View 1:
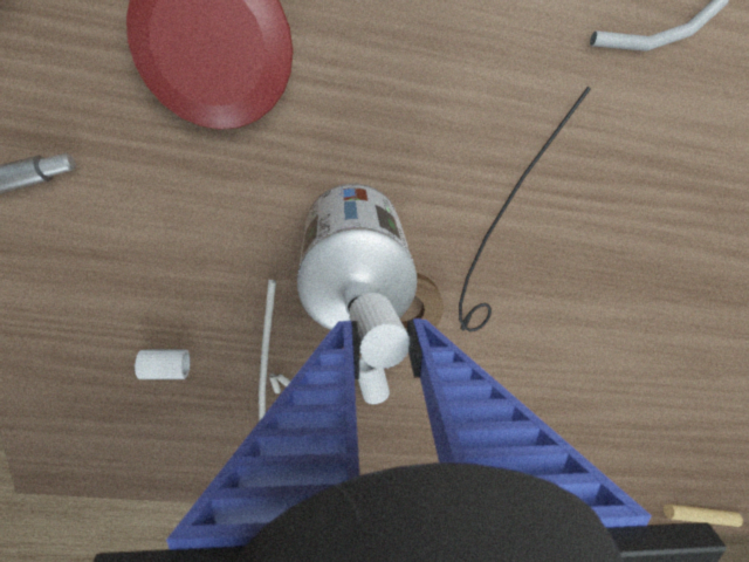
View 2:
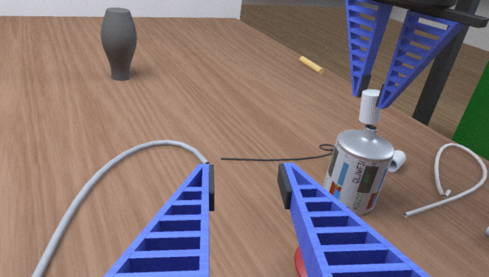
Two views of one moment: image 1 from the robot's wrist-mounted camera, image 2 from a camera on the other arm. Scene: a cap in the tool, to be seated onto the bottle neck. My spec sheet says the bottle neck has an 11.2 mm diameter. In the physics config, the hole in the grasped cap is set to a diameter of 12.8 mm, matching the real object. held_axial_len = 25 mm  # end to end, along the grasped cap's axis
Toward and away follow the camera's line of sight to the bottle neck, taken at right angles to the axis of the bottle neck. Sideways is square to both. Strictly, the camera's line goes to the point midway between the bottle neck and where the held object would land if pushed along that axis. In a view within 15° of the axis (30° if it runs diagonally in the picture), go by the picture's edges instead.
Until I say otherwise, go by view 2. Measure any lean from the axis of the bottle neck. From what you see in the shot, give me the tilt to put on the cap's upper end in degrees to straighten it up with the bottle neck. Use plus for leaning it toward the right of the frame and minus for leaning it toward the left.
9°
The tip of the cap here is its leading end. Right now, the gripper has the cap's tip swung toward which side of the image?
Right
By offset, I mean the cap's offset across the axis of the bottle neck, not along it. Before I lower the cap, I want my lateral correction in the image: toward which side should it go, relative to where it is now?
The right.
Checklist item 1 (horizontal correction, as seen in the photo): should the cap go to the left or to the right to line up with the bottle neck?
Right
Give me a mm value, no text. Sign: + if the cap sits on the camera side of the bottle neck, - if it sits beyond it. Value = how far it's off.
-1.8
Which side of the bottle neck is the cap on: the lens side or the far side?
the far side
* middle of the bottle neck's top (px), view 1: x=359, y=306
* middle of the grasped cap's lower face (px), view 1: x=370, y=313
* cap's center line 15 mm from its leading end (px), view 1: x=379, y=332
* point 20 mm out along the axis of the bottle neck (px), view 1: x=362, y=336
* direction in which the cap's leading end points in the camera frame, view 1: [-0.20, -0.39, 0.90]
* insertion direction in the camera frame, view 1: [-0.07, -0.48, 0.87]
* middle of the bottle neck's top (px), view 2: x=371, y=127
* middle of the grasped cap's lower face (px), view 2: x=369, y=120
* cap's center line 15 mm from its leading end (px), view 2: x=371, y=104
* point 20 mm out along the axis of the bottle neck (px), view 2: x=378, y=106
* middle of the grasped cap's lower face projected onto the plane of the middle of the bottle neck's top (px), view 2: x=367, y=125
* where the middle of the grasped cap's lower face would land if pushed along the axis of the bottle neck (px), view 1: x=369, y=306
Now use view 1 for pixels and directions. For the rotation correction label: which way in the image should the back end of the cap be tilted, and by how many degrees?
Left, 8°
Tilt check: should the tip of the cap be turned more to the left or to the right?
right
